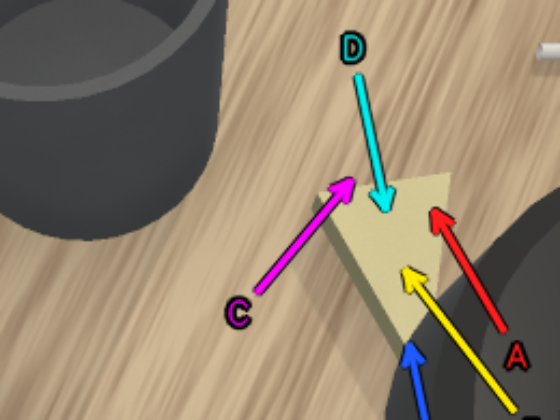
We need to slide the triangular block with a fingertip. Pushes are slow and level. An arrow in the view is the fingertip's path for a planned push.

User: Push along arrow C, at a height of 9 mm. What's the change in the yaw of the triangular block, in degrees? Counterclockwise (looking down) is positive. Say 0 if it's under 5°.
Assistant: -35
